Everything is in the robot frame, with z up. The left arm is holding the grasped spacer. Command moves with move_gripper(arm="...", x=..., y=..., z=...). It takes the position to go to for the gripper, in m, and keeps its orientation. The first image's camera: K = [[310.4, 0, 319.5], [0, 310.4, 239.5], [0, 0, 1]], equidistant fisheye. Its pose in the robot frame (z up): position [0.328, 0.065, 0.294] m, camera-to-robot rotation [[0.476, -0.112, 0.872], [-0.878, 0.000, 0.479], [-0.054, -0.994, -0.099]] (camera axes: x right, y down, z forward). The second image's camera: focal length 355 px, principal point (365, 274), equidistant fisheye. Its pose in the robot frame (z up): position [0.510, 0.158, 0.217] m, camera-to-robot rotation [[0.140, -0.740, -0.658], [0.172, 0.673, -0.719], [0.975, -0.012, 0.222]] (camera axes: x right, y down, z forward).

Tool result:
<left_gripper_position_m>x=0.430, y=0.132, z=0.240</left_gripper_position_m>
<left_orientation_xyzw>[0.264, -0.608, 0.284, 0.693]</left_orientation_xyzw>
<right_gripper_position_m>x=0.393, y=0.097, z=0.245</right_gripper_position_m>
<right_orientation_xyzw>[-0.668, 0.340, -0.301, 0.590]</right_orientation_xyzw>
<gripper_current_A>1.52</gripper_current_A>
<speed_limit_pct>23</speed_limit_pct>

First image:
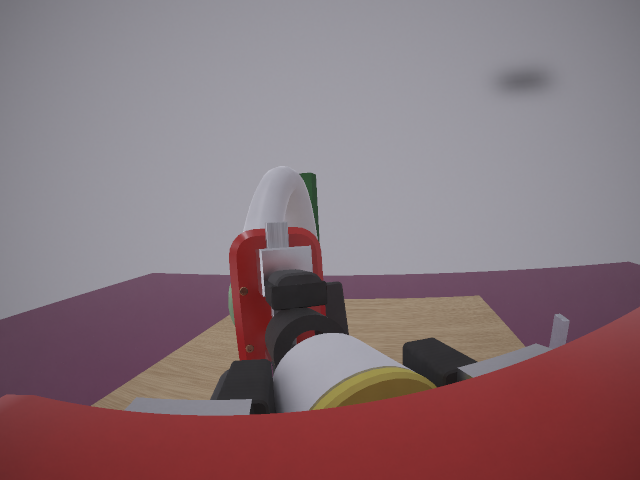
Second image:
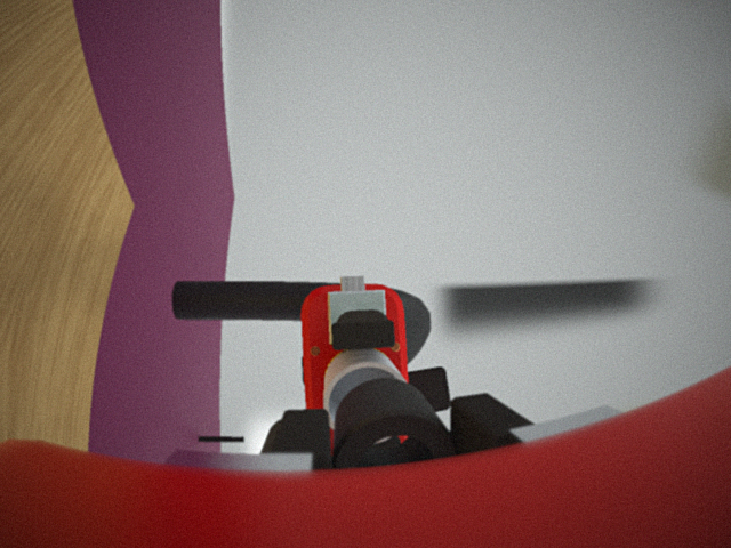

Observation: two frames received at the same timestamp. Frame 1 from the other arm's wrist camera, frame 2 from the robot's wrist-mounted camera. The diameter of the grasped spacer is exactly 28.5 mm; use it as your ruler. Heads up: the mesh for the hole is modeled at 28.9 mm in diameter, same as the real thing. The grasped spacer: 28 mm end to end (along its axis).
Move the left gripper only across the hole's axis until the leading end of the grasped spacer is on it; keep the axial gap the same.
move_gripper(arm="left", x=0.427, y=0.134, z=0.238)

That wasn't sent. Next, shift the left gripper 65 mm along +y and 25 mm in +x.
move_gripper(arm="left", x=0.455, y=0.197, z=0.240)

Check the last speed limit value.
23%
